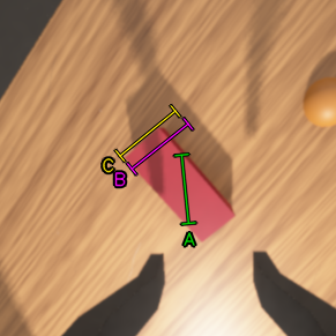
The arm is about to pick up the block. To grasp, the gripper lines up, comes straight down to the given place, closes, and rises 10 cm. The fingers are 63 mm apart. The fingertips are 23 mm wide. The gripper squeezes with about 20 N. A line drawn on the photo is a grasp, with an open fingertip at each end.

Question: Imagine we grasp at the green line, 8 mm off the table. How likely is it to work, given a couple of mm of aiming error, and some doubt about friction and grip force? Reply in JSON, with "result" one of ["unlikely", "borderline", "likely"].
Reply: {"result": "unlikely"}
